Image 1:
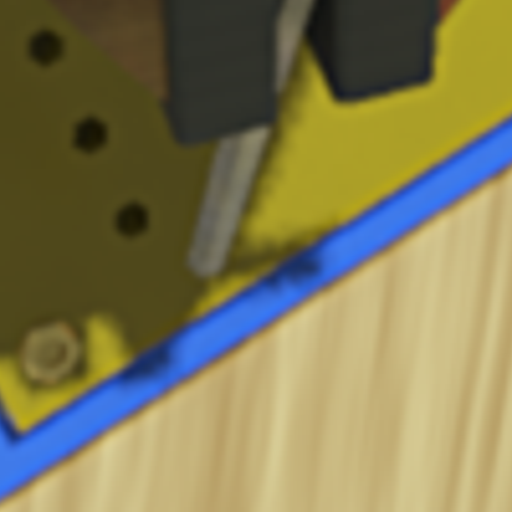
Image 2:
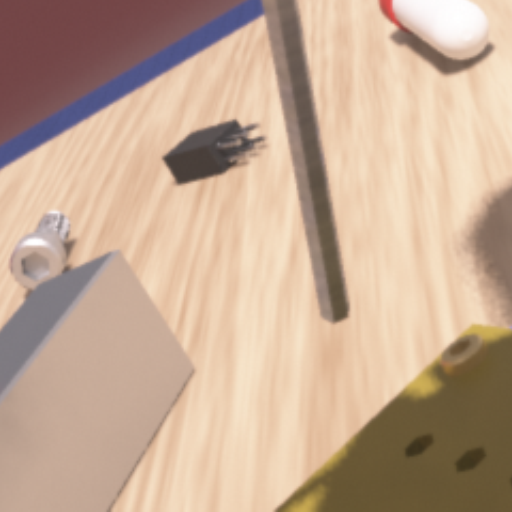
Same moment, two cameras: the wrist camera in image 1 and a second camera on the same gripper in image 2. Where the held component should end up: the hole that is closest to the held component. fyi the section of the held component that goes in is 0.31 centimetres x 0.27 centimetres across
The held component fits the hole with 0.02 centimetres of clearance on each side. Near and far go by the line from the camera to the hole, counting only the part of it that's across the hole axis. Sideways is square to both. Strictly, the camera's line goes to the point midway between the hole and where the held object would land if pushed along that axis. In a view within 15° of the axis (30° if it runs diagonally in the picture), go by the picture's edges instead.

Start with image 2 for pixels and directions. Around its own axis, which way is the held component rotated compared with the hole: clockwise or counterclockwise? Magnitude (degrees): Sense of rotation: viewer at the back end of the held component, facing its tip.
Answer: Hard to tell from this view: probably between 26° clockwise and 5° counterclockwise. A closer look or another angle would help.
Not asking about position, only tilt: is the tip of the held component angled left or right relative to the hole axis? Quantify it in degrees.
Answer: left, 15°
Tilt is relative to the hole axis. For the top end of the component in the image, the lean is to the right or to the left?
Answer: right
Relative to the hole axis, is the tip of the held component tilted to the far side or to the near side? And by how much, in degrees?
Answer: far side, 30°
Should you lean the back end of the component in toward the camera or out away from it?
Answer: away
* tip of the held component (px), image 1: [206, 258]
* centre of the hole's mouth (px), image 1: [132, 220]
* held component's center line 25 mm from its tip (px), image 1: [232, 173]
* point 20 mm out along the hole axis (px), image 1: [226, 269]
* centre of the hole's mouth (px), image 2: [419, 445]
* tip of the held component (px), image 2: [335, 312]
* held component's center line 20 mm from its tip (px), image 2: [308, 161]
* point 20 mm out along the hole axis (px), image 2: [314, 278]
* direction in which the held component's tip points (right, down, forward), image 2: [0.16, 0.83, 0.54]
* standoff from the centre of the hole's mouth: 16 mm
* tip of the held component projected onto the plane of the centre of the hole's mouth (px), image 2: [419, 445]
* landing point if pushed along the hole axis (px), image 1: [132, 220]
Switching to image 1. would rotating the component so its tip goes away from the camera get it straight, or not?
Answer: no
